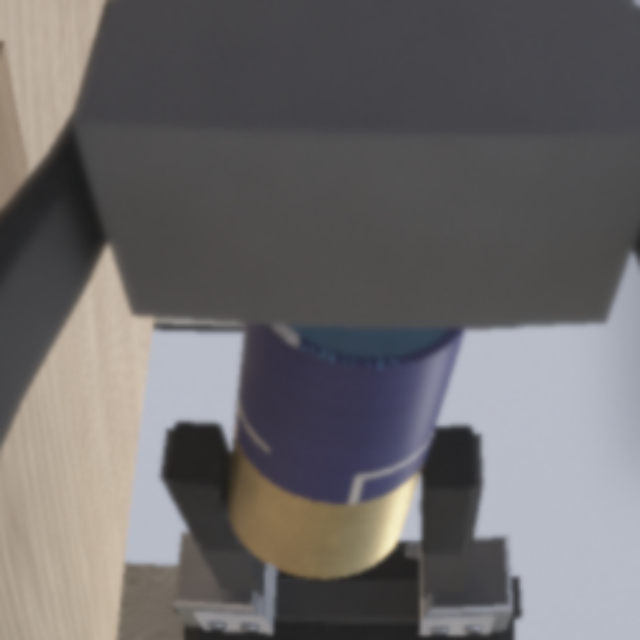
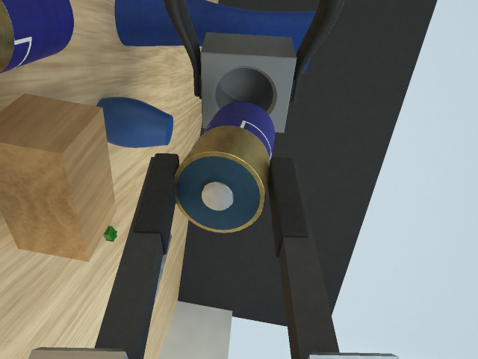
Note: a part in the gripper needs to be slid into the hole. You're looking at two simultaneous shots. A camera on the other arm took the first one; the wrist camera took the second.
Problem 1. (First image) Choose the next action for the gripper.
Swing the part's back end 7.9° to the right and 12.6° further from the camera, pivoting on its tip. Move the part 3 mm nearer to the camera. Then push it straight in.
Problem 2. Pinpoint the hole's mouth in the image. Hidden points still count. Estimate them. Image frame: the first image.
(365, 157)
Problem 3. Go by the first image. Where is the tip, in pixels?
(362, 282)
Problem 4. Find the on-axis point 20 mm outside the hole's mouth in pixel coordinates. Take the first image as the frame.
(364, 251)
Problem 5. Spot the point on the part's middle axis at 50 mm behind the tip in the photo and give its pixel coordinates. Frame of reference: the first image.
(322, 473)
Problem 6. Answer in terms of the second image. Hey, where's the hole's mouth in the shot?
(244, 97)
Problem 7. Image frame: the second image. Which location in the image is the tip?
(242, 133)
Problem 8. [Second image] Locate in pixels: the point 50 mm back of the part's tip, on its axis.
(223, 180)
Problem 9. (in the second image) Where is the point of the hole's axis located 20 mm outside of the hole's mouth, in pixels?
(243, 116)
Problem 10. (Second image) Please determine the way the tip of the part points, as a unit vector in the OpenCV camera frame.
[0.16, -0.47, 0.87]
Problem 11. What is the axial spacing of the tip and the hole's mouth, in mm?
32 mm
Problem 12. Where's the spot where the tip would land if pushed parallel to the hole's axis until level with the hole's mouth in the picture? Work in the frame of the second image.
(243, 102)
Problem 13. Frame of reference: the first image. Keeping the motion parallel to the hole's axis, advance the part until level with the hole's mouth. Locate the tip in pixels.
(363, 140)
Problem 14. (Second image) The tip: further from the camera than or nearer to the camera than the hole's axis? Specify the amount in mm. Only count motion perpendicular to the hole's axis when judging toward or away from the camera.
Further, 3 mm
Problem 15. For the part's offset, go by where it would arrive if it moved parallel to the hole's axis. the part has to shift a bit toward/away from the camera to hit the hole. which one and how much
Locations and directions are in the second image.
toward, 3 mm
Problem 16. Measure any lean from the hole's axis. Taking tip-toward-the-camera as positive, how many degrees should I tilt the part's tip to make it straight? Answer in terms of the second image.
13.0 degrees
